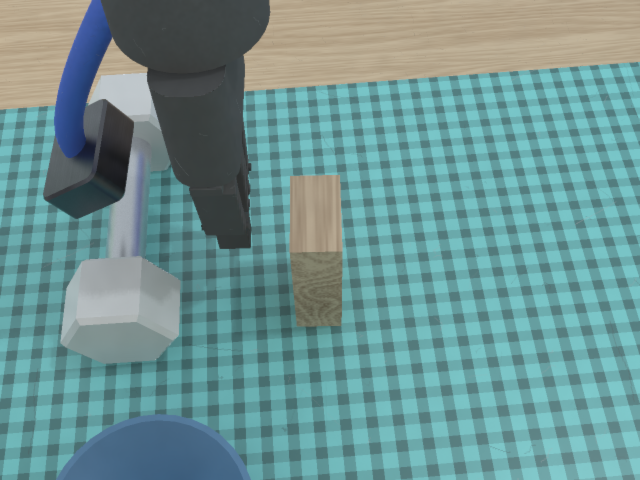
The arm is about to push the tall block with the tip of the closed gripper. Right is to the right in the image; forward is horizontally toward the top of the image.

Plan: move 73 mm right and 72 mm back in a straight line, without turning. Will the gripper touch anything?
Yes.
